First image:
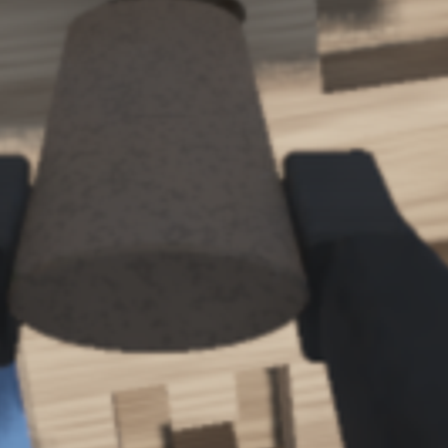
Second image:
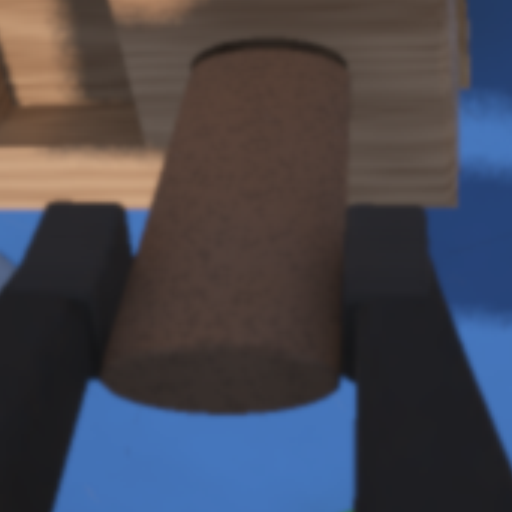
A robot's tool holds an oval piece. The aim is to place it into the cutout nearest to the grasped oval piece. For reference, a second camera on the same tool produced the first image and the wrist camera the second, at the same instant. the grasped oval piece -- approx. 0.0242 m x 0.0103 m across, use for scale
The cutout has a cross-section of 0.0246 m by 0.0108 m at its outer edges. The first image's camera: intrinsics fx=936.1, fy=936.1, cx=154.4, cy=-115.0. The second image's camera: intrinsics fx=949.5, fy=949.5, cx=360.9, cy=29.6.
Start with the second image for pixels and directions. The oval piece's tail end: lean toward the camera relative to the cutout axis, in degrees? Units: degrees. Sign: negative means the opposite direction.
2
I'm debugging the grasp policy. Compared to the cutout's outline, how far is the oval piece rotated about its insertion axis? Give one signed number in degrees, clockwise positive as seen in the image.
6°
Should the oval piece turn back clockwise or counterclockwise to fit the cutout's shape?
counterclockwise
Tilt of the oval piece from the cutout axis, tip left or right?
Left
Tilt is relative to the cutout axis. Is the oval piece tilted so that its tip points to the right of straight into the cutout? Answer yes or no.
no
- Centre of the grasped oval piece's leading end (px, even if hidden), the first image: (155, 31)
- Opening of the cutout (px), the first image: (160, 24)
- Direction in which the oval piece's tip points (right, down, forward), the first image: [0.00, -0.24, 0.97]
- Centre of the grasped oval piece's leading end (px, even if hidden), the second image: (270, 76)
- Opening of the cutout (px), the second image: (267, 68)
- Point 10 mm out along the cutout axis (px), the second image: (254, 105)
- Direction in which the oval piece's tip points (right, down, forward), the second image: [0.01, -0.50, 0.86]
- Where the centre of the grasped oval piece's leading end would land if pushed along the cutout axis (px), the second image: (273, 68)
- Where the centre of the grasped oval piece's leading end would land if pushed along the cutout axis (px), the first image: (153, 24)
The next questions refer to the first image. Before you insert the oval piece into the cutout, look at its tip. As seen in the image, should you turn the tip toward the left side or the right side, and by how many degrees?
The left side, 5 degrees
